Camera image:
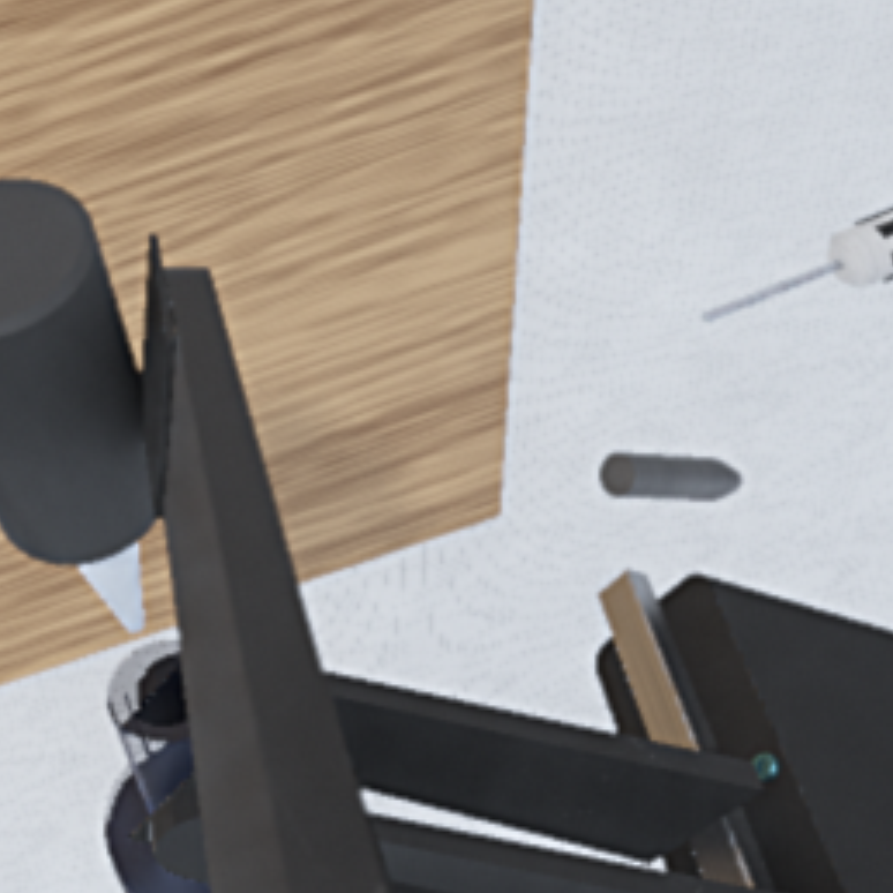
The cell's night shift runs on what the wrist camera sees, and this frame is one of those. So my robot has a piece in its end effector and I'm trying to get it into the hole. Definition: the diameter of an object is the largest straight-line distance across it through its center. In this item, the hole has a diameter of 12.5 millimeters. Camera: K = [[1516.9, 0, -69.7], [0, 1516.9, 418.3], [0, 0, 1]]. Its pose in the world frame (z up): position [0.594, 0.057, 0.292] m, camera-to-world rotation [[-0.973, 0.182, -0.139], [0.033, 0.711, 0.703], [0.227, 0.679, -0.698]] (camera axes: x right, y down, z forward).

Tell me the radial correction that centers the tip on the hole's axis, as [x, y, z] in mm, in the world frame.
[-1.4, -0.1, -5.9]

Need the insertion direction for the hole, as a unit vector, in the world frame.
[-0.26, 0.96, 0.04]

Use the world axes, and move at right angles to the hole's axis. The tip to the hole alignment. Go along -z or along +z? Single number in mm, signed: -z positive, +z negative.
6

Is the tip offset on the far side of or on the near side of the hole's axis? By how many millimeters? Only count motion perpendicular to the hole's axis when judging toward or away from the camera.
6 mm to the near side

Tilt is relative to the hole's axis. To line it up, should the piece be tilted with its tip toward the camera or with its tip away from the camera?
Tilt it 5° with its tip toward the camera.
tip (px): x=135, y=624
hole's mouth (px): x=166, y=690
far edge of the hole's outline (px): x=154, y=657
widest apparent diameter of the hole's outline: 85 px
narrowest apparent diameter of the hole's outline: 71 px
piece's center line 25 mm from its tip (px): x=95, y=524
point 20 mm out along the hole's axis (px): x=139, y=612
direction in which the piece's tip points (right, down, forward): [0.30, 0.59, 0.75]
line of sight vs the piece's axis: 31°
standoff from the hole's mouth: 26 mm
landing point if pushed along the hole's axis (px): x=171, y=725
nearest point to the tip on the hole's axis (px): x=131, y=588
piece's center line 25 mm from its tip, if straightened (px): x=93, y=508
